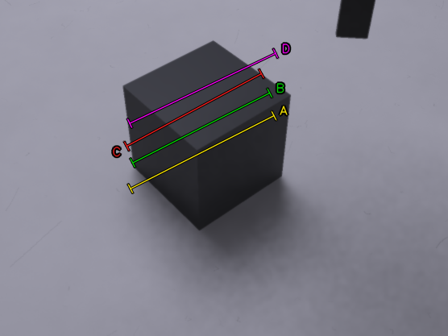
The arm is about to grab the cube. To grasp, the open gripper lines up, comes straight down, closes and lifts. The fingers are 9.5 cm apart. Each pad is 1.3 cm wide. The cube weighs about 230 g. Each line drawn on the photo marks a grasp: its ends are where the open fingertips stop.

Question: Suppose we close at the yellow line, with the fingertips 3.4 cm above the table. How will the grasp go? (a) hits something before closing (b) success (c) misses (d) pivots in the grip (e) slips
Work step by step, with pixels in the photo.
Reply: Open fingertips: [130, 188] and [273, 115]
Way in: clear.
The fingers overlap it by 2.9 cm from their tips.
Width at the pads: 6.3 cm
Once gripped, the pads press on it head-on.
Weight: about 230 g
Center of mass: [206, 133], 1.3 cm horizontally from the middle of where it's gripped
The pads can hold that.
Answer: b
